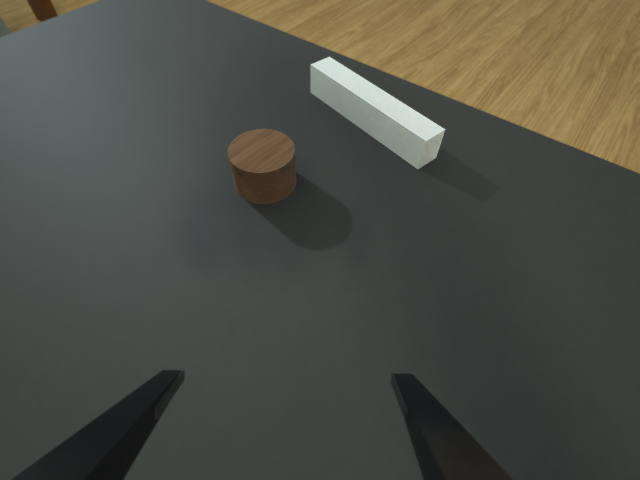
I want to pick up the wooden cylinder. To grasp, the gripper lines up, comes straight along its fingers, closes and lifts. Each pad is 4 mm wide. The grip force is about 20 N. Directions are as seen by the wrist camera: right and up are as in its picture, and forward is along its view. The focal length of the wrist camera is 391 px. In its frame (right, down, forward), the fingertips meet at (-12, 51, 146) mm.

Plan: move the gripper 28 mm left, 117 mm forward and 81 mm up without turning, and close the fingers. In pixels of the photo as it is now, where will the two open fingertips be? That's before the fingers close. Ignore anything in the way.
(203, 194) and (318, 196)

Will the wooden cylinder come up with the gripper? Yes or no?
No

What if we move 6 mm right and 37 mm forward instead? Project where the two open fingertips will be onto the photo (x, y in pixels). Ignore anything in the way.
(224, 347) and (388, 349)

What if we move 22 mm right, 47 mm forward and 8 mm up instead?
(262, 325) and (418, 327)

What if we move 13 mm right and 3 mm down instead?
(220, 382) and (426, 385)

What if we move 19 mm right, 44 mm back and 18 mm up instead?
(197, 365) and (492, 369)

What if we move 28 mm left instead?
(110, 374) and (317, 377)

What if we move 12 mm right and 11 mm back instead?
(209, 385) and (432, 388)
